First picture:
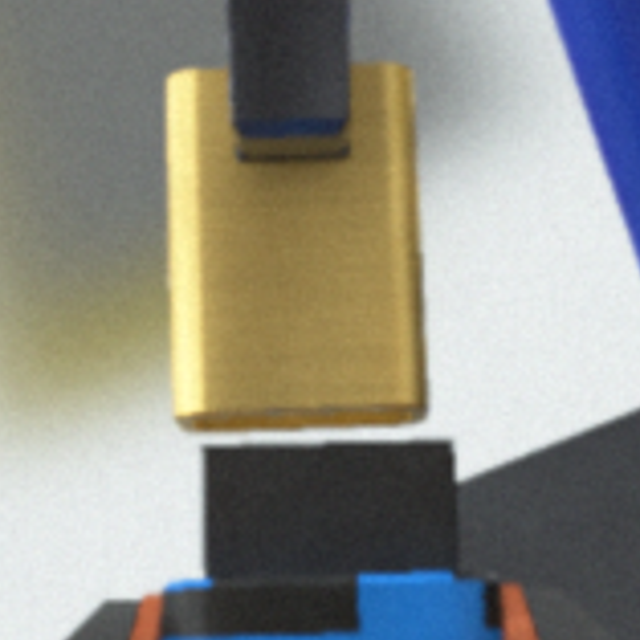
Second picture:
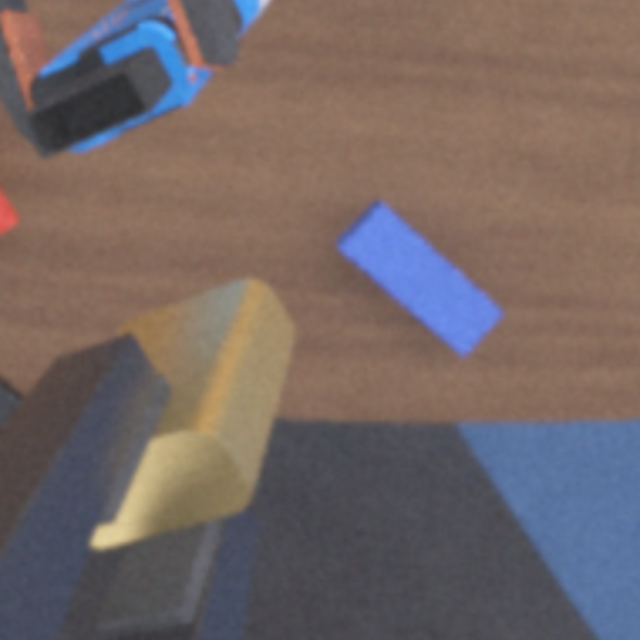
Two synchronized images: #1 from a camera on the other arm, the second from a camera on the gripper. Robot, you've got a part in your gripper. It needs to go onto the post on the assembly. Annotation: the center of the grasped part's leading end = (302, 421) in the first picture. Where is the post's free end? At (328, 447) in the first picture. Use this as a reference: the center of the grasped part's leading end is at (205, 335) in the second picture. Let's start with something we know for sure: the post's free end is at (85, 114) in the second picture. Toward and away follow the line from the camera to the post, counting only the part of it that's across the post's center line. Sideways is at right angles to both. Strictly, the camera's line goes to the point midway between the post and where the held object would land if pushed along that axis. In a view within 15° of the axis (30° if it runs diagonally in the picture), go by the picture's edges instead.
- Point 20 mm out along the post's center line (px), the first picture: (321, 173)
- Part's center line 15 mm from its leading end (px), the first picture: (296, 257)
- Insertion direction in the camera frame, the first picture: [0.03, 0.99, -0.12]
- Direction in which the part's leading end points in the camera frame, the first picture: [0.04, 0.99, -0.14]
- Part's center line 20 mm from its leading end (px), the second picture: (167, 428)
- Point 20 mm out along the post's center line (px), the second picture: (24, 176)
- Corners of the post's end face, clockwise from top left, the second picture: (17, 117), (130, 64), (156, 110), (42, 161)
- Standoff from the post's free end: 6.3 mm
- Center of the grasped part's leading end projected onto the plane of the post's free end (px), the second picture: (216, 310)
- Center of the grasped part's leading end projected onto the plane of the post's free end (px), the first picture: (303, 492)
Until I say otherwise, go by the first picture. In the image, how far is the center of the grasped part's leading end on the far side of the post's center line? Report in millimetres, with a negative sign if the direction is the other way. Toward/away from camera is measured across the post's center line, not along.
30.8
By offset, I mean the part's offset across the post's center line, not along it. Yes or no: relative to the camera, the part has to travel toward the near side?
Yes
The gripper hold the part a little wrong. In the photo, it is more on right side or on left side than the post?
Left side
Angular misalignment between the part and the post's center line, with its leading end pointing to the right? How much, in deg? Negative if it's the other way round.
1
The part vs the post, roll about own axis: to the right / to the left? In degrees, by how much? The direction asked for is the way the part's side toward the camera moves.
0 degrees
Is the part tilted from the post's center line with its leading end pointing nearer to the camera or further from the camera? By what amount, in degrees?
Nearer, 1 degree
